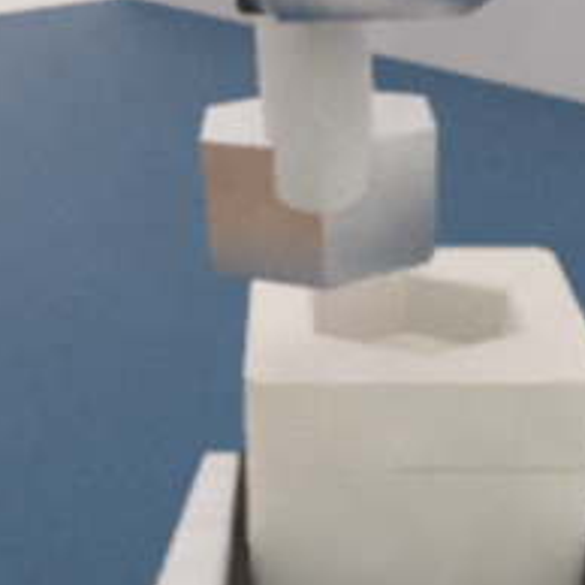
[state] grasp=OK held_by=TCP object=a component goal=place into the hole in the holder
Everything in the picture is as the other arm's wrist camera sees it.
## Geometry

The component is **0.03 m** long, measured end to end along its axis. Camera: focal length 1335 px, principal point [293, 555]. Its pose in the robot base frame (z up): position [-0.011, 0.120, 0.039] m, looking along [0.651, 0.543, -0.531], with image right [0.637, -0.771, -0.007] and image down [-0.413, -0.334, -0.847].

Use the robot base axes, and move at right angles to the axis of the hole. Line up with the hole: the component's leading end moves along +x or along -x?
+x

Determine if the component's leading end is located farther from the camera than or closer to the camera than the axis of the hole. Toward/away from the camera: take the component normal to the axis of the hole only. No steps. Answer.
Closer

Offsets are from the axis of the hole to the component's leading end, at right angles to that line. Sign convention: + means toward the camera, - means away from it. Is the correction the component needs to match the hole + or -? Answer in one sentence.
The correction is -.

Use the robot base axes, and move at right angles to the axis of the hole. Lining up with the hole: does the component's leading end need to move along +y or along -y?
+y

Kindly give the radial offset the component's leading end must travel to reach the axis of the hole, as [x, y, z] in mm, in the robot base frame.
[15.2, 2.5, -0.1]

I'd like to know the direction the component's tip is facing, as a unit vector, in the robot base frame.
[0.02, -0.04, -1.00]

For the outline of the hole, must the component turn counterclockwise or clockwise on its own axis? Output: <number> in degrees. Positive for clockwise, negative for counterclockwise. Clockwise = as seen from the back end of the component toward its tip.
0

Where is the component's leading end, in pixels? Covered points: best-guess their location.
[322, 249]

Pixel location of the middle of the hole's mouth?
[414, 308]

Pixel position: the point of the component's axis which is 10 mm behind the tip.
[316, 100]

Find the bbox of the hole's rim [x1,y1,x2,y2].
[312, 270, 521, 351]

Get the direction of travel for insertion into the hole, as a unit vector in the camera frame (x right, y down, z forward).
[0.01, 0.85, 0.52]

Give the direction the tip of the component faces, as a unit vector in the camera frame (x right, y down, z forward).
[0.05, 0.85, 0.52]

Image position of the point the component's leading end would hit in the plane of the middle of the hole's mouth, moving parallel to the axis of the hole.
[321, 375]
